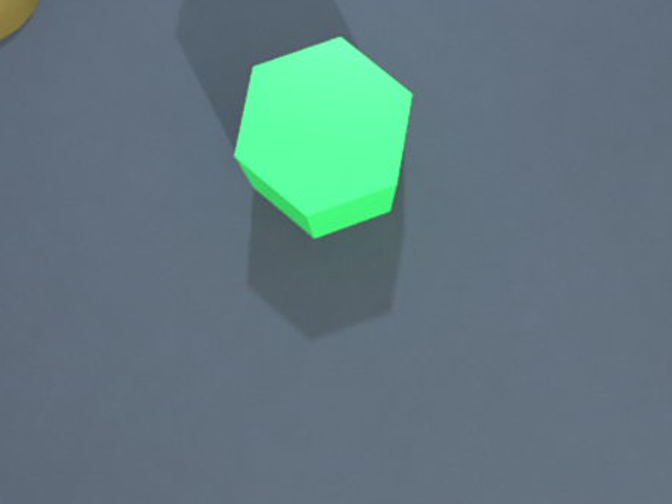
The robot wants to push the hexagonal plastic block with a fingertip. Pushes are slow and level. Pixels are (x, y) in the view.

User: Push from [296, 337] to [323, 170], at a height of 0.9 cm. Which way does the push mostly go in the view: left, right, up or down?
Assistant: up

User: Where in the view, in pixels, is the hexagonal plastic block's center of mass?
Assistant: [326, 144]

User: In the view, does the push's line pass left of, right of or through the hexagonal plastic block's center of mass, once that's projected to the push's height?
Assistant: Through it

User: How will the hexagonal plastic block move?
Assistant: It slides along with almost no turn.
